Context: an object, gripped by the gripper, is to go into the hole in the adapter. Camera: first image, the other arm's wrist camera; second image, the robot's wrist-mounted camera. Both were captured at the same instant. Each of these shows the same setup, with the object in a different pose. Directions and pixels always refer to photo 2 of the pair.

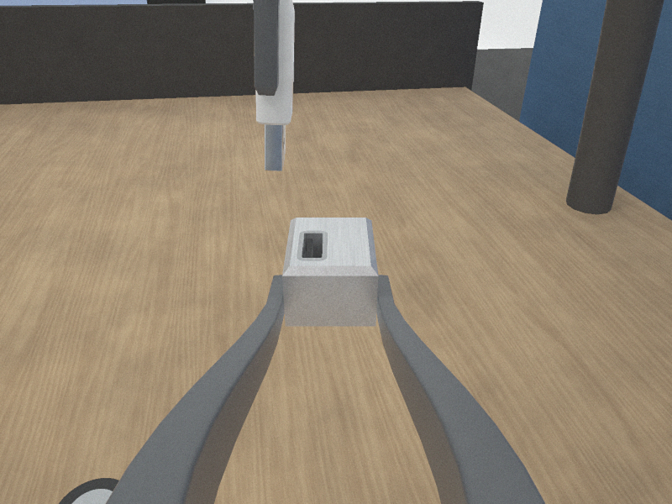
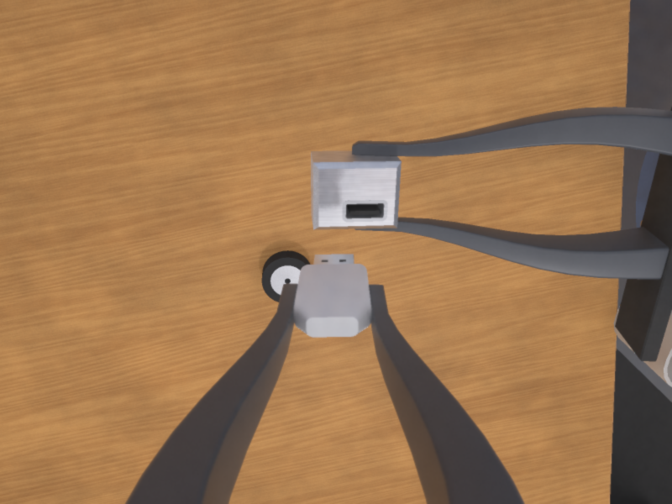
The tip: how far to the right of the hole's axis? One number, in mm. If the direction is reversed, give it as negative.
-14
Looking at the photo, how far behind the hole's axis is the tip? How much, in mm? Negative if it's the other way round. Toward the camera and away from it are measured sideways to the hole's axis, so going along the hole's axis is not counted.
+6
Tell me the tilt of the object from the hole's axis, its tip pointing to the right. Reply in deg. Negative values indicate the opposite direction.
+4.5
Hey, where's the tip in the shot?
x=334, y=260

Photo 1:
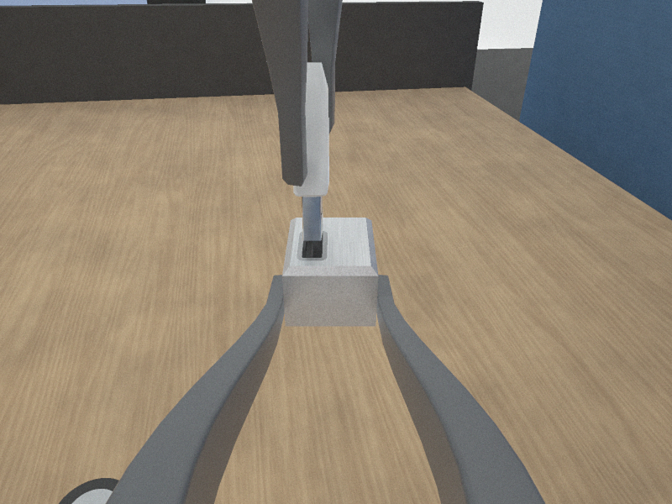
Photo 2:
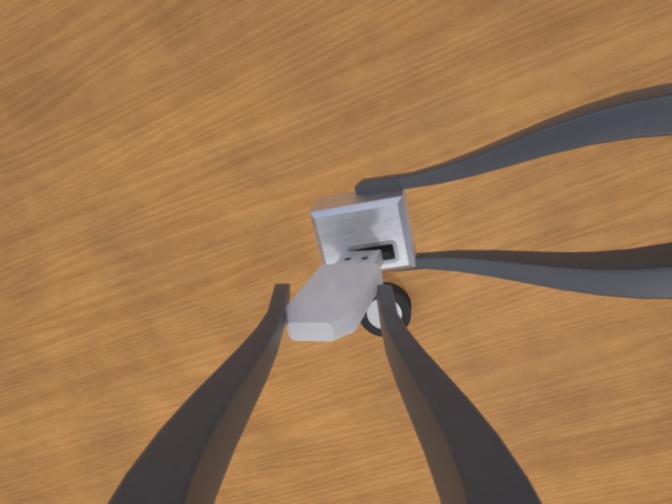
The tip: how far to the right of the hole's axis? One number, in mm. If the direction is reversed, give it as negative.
-3
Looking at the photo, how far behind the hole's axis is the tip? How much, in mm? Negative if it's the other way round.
+1
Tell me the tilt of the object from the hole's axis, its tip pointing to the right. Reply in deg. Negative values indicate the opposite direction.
+10.9
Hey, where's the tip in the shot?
x=363, y=257
